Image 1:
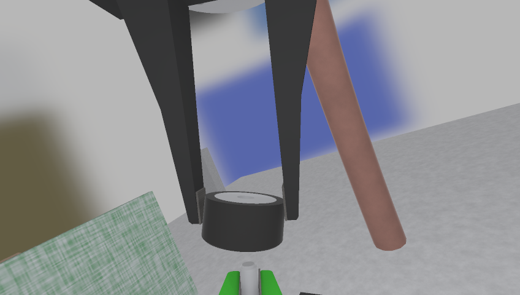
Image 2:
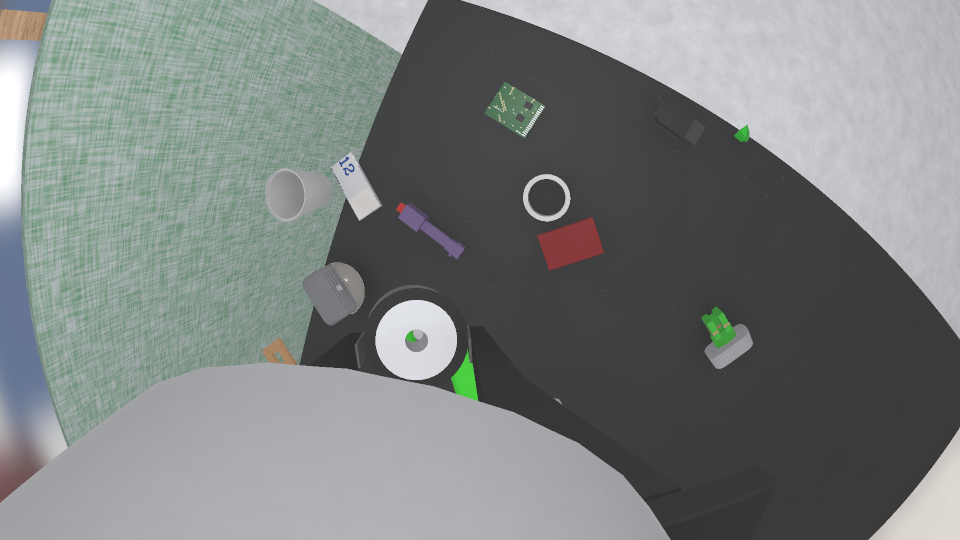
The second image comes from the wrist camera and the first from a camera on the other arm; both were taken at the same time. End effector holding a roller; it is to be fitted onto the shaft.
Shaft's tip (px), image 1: (248, 263)
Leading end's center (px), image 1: (242, 236)
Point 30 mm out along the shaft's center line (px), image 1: (243, 199)
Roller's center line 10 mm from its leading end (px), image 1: (244, 215)
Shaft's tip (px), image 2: (421, 332)
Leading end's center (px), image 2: (413, 331)
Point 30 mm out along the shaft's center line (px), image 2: (415, 346)
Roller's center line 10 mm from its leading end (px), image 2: (414, 336)
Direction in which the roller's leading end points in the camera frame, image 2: [-0.22, -0.03, 0.97]
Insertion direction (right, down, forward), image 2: [-0.07, -0.04, 1.00]
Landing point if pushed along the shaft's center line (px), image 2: (415, 327)
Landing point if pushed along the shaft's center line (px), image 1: (244, 261)
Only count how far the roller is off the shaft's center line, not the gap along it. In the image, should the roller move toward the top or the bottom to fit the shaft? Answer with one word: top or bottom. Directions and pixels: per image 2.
bottom
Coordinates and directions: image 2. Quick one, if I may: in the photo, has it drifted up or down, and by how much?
Up, 2.3 mm
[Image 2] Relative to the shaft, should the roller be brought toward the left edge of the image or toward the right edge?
It should be brought toward the right edge.
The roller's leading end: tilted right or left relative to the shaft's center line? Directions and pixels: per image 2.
Left
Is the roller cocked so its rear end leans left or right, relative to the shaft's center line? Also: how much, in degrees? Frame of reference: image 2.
9° right
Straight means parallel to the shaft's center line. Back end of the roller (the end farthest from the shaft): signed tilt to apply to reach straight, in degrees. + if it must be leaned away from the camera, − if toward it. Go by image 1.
3°
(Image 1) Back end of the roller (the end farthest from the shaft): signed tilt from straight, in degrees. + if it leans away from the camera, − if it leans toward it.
-3°
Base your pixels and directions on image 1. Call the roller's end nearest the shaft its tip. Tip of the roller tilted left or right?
Left
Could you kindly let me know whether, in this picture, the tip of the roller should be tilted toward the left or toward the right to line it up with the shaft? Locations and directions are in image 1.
The tip should be tilted toward the right.
